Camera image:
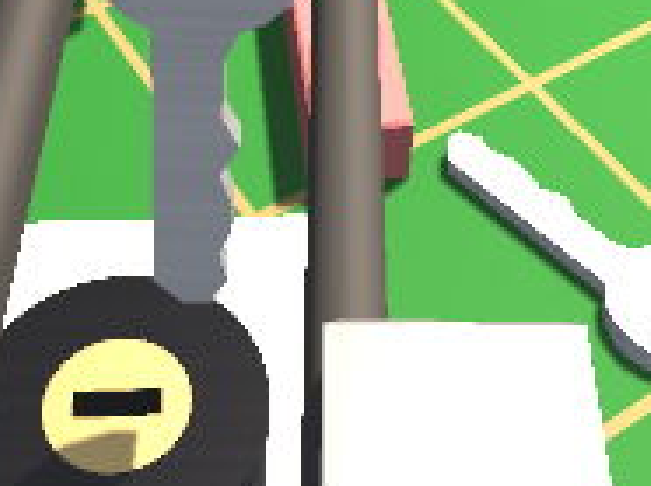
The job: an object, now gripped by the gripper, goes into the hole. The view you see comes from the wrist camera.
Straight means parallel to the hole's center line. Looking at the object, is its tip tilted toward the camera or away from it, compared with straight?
away
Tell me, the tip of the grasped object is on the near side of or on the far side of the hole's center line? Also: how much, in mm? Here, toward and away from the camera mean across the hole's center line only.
1.8 mm to the far side
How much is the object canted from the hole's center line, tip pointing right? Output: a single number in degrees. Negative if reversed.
1
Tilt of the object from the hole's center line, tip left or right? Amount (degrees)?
1 degree right
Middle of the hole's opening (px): (117, 403)
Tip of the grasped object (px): (198, 291)
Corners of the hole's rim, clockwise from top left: (73, 391), (163, 388), (162, 414), (71, 418)
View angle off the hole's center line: 38 degrees
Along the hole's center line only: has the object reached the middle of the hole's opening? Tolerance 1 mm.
No
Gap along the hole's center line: 12.4 mm
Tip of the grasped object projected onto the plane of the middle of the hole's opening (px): (195, 382)
